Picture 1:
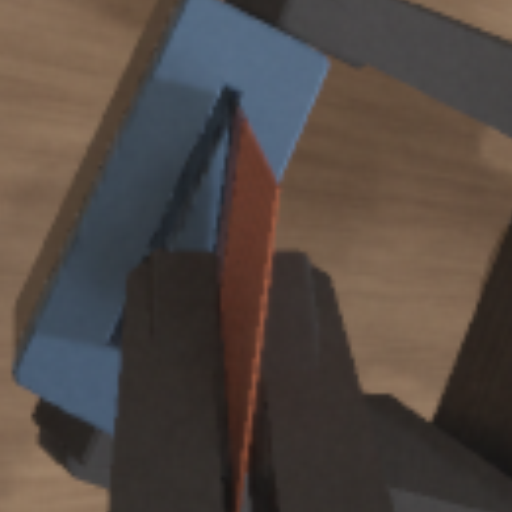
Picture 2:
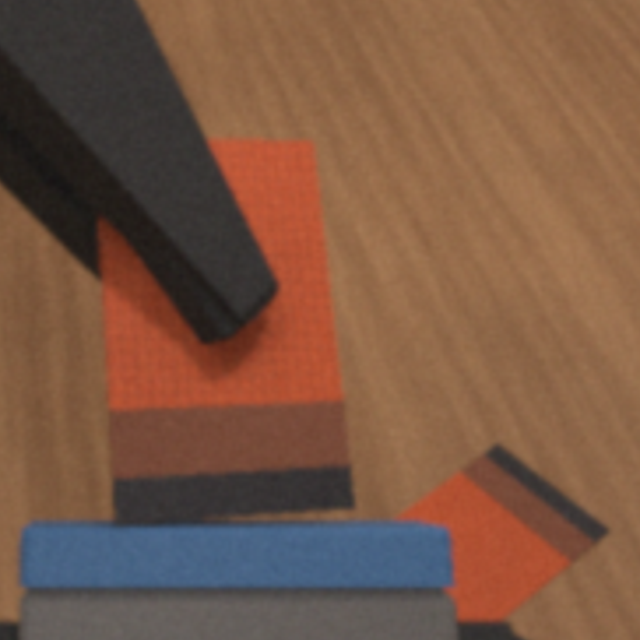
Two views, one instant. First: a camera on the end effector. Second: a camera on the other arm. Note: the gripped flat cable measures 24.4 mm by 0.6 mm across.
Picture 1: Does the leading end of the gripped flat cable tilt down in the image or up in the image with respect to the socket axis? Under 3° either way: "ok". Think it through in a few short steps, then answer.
Leading end at x=218, y=232
30 mm back along its center line: x=247, y=336
If it were straight, that would be at x=266, y=319
The difference has a component of 17.0 px down in the image
At about 14.29 px/mm, that's 17.0 / 14.29 = 1.2 mm
Its rear end leans asin(1.2 / 30) = 2° that way, so its leading end points up in the image
So: ok
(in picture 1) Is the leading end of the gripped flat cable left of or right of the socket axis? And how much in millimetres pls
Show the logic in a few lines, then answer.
Leading end at x=218, y=232, socket at x=175, y=215
Gap along the axis ≈ 0.7 mm
Pushed straight in, it lands at x=217, y=230
Its miss has a component of 41.7 px right
Scale that way ≈ 10.34 px/mm
Offset = 41.7 / 10.34 = 4.0 mm
So: 4.0 mm right
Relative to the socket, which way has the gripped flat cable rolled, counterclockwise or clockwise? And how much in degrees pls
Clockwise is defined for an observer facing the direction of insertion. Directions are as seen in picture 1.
18° counterclockwise
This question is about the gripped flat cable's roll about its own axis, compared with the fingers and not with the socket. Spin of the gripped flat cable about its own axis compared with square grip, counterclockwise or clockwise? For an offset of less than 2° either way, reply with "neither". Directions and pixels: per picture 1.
clockwise
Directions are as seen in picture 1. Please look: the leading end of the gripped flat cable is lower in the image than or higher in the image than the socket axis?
lower
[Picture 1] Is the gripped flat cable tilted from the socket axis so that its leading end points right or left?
right
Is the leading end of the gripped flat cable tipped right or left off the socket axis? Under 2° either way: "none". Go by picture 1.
right
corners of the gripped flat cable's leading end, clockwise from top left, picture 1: x=232, y=104, x=237, y=105, x=203, y=364, x=197, y=363
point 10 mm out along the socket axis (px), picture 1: x=186, y=239
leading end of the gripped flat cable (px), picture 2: x=238, y=517
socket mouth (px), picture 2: x=229, y=523
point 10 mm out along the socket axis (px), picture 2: x=226, y=414
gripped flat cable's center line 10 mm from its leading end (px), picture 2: x=229, y=405
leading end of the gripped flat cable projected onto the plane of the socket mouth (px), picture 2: x=238, y=525
